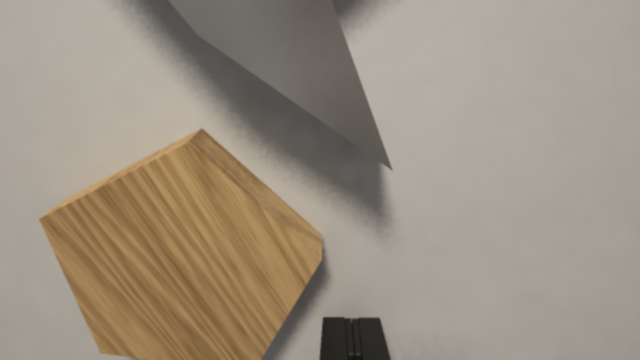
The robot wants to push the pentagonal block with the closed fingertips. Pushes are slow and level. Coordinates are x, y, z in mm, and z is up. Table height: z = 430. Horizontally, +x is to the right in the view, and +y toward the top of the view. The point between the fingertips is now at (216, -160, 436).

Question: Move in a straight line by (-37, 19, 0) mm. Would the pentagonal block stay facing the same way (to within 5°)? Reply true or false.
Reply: true
